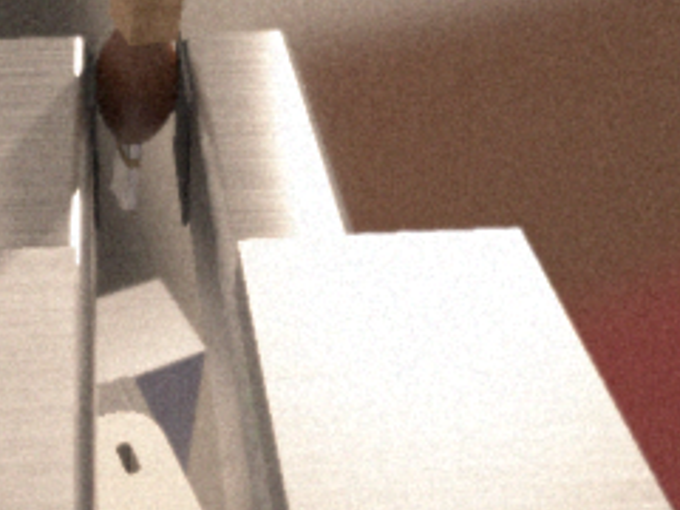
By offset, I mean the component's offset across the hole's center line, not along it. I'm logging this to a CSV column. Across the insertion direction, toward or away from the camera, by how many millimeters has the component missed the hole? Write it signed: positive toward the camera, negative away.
-2.4

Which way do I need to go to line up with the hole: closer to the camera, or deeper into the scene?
Closer to the camera.

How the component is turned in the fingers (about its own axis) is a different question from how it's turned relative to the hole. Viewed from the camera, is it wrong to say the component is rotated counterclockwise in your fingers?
No

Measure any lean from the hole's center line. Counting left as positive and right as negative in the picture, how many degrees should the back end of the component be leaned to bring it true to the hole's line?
7°

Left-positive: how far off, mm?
-1.4 mm

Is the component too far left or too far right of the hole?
right

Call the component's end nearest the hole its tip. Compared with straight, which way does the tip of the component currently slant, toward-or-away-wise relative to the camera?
Away from the camera
